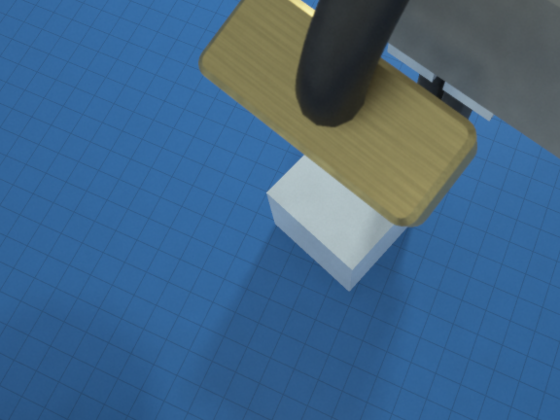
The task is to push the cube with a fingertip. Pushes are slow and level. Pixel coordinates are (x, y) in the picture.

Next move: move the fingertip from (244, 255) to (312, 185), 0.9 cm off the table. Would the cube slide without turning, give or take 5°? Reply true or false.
false
